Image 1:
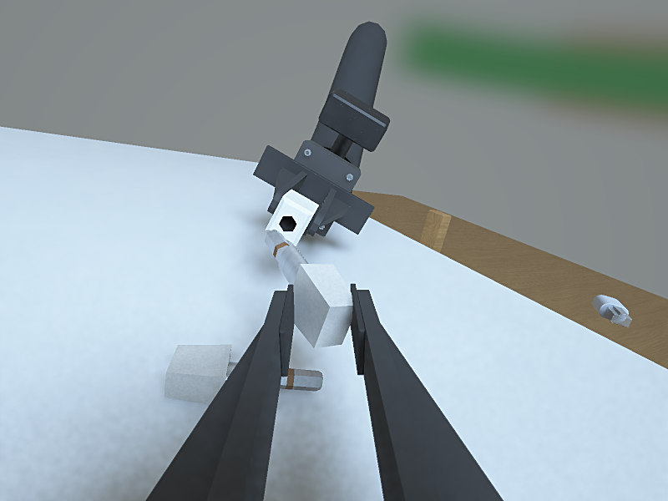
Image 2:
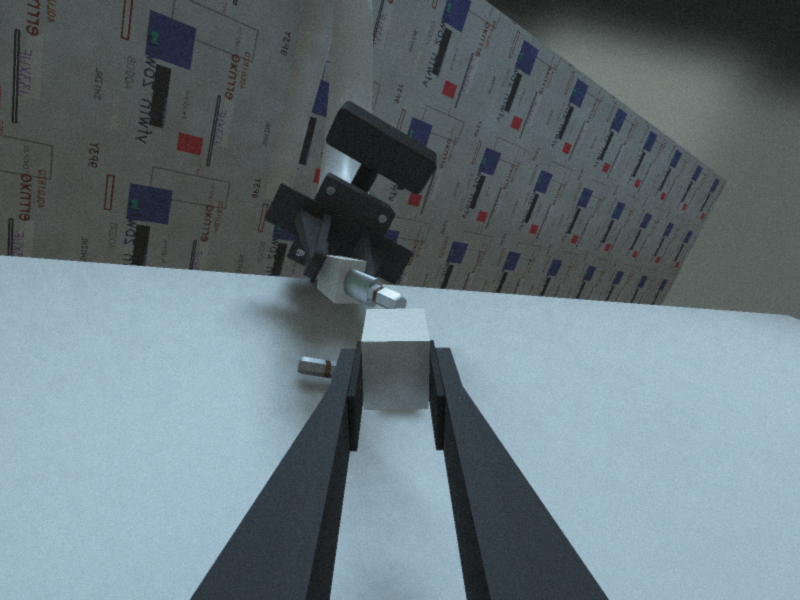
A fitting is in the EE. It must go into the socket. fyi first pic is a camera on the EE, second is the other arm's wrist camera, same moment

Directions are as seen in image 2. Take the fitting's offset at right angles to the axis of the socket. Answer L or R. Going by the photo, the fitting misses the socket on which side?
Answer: R
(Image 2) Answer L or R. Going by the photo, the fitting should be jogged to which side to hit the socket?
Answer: L
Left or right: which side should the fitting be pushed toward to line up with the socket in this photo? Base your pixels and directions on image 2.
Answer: left
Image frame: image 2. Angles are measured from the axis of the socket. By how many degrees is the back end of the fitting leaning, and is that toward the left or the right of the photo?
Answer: 36°, toward the left.
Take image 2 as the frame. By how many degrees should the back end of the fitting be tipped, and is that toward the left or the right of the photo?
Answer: 36°, toward the right.
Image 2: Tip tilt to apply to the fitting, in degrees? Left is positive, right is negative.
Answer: +36°
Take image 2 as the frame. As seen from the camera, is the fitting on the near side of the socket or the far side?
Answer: near
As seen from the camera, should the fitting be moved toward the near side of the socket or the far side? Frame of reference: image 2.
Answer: far
